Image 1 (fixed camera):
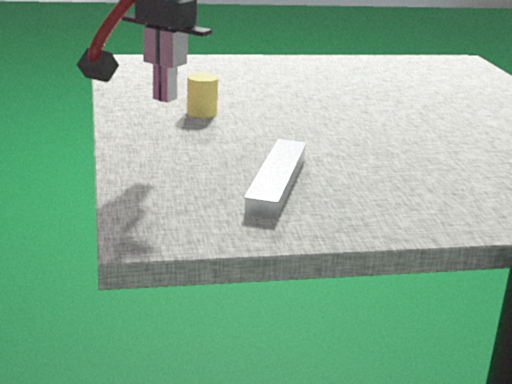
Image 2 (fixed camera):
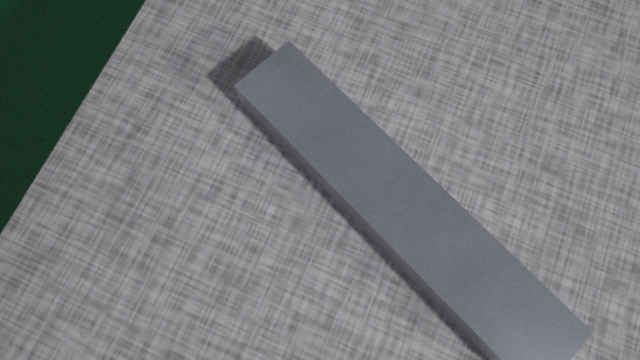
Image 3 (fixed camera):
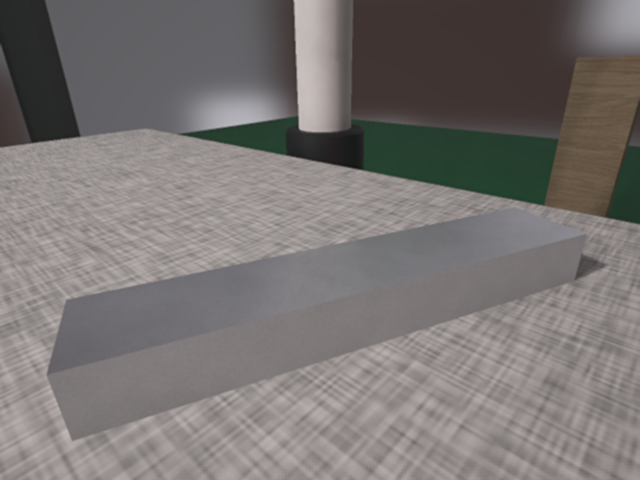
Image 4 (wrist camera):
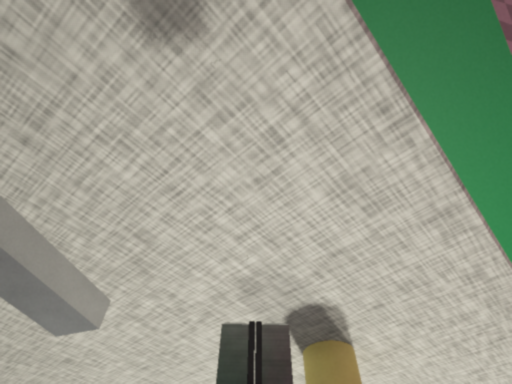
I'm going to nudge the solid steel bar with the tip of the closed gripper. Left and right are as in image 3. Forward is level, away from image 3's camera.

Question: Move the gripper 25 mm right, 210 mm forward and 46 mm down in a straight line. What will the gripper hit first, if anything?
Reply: Nothing
